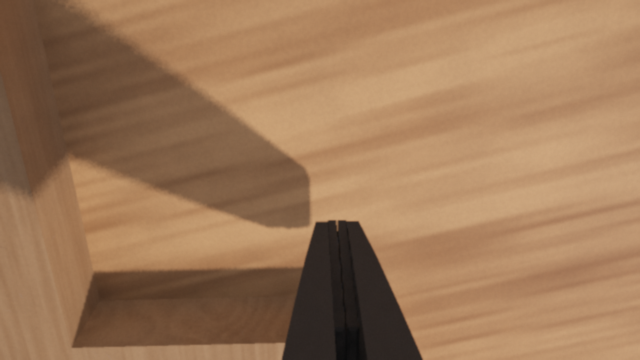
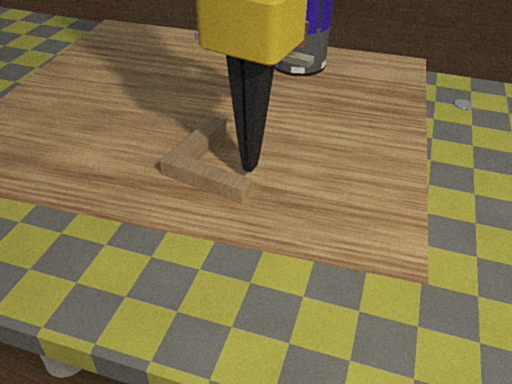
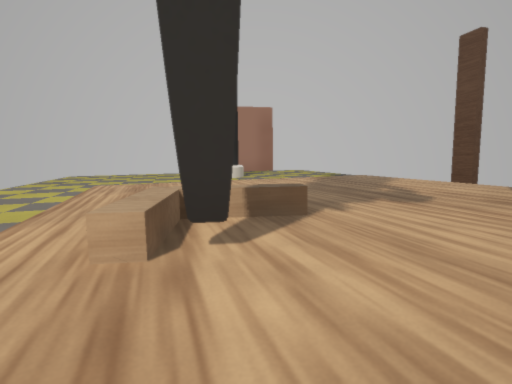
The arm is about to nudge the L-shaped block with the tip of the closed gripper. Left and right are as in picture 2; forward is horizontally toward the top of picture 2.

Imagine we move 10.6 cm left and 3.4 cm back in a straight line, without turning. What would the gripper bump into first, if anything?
The L-shaped block
